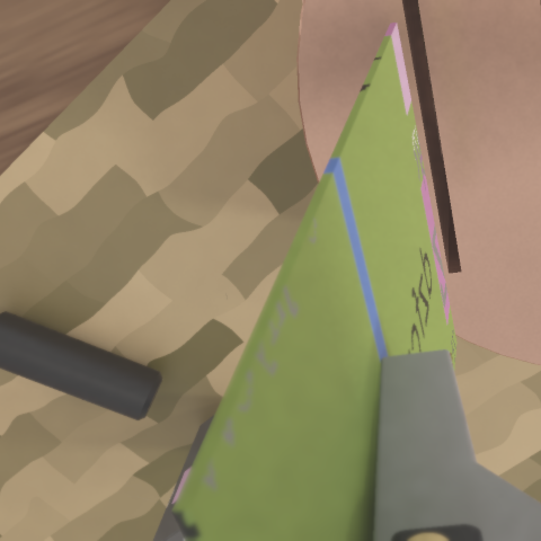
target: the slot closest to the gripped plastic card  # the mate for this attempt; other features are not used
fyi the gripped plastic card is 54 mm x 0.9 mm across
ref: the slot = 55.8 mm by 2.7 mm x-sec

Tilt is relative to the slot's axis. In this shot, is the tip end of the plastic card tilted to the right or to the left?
It's tilted to the right.
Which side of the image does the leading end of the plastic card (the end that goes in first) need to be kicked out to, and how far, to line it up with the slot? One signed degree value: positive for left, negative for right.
3°
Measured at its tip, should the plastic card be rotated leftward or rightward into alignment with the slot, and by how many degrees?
Leftward, 3°
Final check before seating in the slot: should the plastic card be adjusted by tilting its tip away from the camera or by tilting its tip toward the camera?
It should be adjusted by tilting its tip 3° away from the camera.
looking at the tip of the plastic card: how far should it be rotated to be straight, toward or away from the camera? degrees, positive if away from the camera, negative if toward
+3°
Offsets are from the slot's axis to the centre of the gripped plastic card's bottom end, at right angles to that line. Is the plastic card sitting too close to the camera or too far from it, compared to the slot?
Too close
